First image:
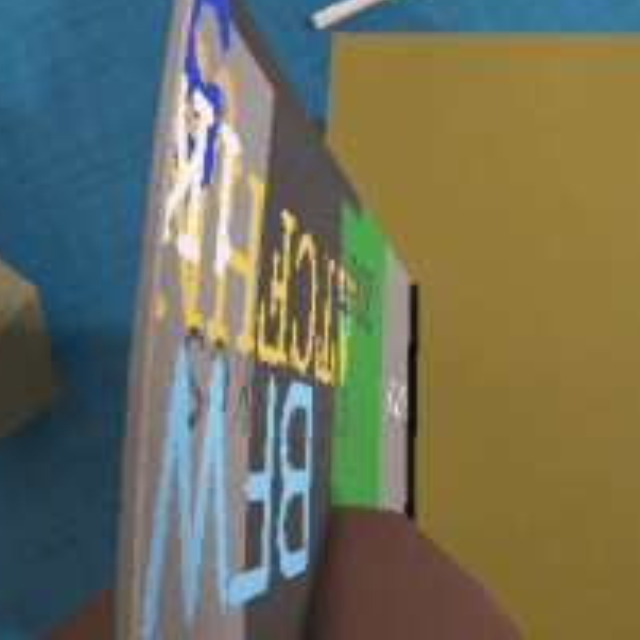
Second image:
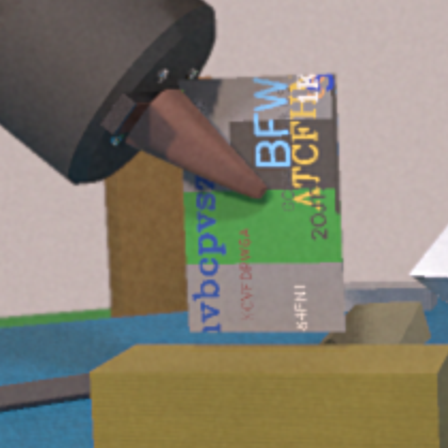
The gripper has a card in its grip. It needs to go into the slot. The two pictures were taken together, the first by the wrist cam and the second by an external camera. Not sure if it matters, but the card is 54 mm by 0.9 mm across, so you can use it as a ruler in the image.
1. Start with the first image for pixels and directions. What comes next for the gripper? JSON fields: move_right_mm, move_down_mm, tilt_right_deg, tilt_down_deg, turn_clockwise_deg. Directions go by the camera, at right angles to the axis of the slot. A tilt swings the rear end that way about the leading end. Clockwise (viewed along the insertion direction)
{"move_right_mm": 0.0, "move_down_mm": 0.0, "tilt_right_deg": 1, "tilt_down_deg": 0, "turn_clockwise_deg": 0}
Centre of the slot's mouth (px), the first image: [406, 501]
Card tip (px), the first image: [401, 504]
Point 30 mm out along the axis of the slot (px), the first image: [375, 517]
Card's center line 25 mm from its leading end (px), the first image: [370, 519]
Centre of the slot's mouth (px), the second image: [267, 350]
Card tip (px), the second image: [266, 331]
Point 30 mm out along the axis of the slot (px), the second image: [263, 262]
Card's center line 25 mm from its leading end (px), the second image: [263, 258]
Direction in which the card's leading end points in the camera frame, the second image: [0.04, 1.00, 0.07]
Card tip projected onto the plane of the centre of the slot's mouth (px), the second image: [267, 350]
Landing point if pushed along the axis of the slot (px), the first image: [406, 502]
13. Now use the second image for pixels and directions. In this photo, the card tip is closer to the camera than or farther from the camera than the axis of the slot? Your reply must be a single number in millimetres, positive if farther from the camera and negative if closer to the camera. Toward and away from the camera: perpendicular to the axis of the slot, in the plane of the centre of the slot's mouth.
0
